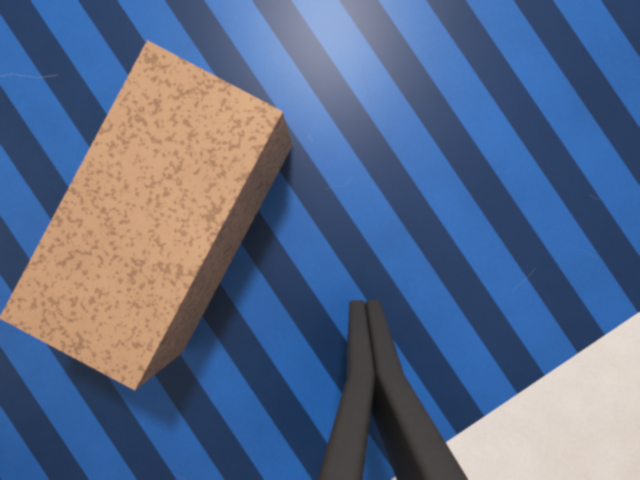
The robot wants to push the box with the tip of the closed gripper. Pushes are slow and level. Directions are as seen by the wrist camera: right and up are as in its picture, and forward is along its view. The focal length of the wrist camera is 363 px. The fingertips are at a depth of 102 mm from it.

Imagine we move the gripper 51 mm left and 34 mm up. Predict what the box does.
It slides, and turns counterclockwise by about 25° (seen from above).
